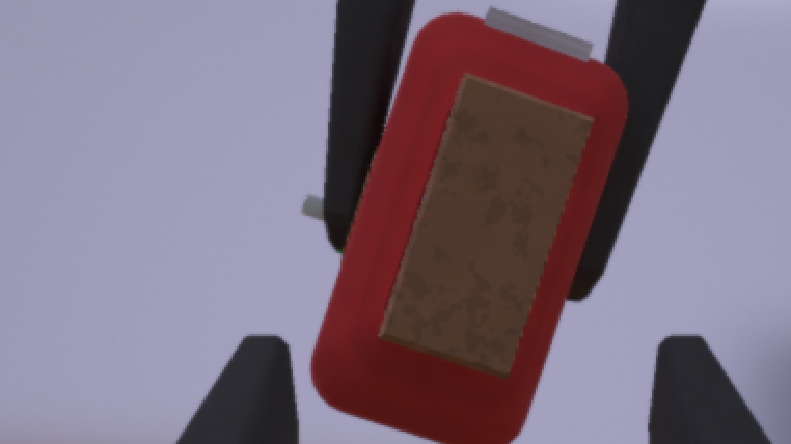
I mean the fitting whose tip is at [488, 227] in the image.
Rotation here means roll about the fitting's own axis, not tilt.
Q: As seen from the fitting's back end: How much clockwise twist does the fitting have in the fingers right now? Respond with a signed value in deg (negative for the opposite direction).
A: -6
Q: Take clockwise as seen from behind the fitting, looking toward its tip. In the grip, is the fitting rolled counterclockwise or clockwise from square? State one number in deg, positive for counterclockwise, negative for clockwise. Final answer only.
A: 6
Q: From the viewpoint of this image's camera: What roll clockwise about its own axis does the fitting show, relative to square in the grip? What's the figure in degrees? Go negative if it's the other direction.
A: 6
